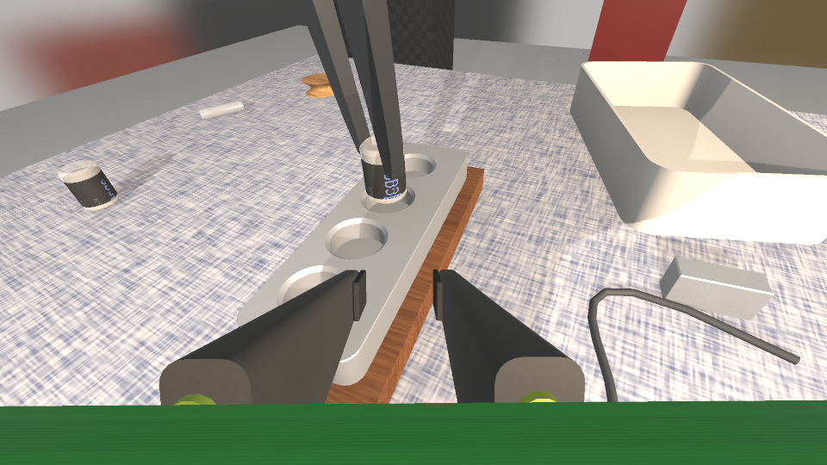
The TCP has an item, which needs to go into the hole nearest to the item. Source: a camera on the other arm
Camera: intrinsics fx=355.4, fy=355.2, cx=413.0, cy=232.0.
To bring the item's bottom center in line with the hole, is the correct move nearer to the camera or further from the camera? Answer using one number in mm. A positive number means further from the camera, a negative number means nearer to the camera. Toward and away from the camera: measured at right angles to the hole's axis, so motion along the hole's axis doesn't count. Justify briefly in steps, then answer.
Bottom at (386, 194), hole at (387, 196)
Gap along the axis ≈ 1.6 mm
Pushed straight in, it lands at (387, 196)
Its miss has a component of 0.2 px nearer to the camera
Scale that way ≈ 0.99 px/mm
Offset = 0.2 / 0.99 = 0.2 mm
Answer: +0.2
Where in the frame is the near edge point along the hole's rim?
(389, 210)
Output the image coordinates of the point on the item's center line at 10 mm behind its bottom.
(385, 179)
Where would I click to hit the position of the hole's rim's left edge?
(363, 198)
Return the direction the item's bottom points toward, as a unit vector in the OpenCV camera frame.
[0.04, 0.76, 0.65]
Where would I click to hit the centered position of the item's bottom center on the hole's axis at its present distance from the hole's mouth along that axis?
(387, 194)
